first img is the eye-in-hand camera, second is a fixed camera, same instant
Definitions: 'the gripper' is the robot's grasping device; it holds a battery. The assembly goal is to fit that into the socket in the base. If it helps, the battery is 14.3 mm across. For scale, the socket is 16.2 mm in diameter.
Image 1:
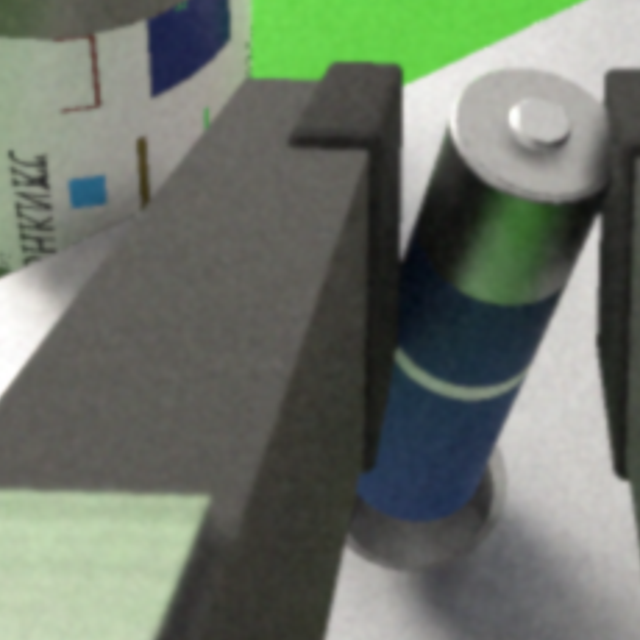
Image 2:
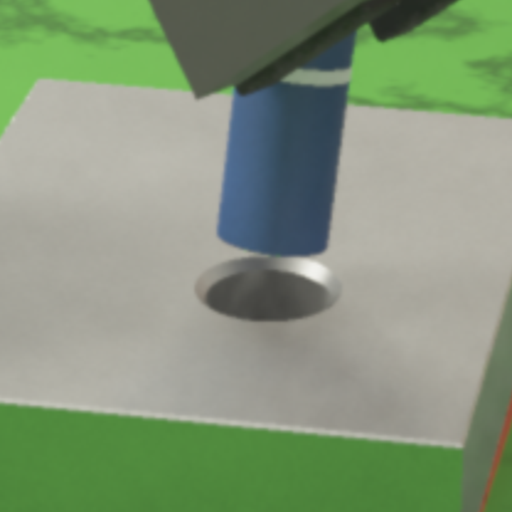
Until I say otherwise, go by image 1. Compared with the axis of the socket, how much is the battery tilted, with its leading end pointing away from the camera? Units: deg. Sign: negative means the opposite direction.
-2
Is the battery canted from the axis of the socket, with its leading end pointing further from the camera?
no
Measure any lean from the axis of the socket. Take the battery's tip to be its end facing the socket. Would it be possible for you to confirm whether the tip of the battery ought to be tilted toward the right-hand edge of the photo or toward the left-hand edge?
It ought to be tilted toward the right-hand edge.
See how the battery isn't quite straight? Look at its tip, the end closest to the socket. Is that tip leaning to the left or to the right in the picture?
Left
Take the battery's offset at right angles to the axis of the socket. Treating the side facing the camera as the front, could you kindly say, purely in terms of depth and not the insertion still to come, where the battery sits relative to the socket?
In front of it
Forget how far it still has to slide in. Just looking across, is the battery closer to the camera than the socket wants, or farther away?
closer
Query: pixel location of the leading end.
[411, 456]
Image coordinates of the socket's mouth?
[414, 482]
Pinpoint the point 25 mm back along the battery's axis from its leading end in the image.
[468, 310]
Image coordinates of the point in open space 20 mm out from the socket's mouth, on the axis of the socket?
[410, 377]
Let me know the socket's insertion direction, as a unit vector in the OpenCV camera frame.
[-0.01, 0.72, 0.70]
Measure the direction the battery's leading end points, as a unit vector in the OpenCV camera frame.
[-0.23, 0.73, 0.65]
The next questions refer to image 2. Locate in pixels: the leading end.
[271, 243]
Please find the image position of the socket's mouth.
[268, 288]
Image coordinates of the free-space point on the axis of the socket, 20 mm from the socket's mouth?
[268, 142]
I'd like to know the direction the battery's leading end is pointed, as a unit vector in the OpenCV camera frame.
[-0.14, 0.92, 0.37]
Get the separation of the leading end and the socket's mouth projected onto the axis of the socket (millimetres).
7
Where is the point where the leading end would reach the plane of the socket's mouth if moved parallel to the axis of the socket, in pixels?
[271, 290]
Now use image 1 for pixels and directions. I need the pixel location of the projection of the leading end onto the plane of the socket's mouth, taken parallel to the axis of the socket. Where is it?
[412, 489]
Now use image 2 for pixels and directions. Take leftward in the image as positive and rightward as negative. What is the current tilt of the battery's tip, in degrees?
7°
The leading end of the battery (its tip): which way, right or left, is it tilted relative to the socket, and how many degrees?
Left, 7°
